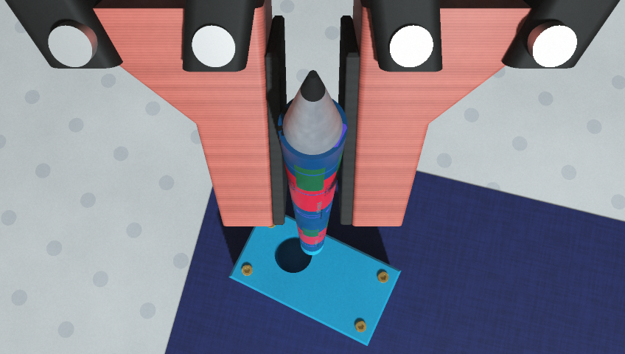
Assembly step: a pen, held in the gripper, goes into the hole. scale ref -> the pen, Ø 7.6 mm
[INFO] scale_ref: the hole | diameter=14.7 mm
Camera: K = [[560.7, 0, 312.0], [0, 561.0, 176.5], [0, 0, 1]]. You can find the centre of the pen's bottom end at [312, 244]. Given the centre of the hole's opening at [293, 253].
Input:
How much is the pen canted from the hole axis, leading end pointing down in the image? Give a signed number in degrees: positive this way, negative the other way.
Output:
2.3

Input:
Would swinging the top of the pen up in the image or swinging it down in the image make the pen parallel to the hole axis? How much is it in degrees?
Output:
down, 2.3 deg

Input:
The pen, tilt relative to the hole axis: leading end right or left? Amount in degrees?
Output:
0.0 deg

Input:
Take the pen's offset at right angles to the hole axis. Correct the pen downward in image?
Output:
Yes

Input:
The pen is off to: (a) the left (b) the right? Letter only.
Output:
b

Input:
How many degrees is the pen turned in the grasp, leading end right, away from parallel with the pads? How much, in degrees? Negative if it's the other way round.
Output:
-0.1

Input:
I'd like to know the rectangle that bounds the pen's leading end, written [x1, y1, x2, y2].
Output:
[303, 235, 320, 252]

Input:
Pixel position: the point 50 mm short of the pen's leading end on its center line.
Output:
[312, 223]

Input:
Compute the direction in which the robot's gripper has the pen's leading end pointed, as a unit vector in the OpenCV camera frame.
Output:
[0.00, 0.22, 0.98]

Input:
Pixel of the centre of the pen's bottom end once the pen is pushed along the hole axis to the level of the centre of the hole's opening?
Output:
[312, 248]

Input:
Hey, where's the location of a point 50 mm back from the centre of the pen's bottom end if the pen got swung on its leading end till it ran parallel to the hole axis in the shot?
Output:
[312, 232]

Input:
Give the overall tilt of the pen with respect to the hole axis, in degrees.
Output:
2.3 deg
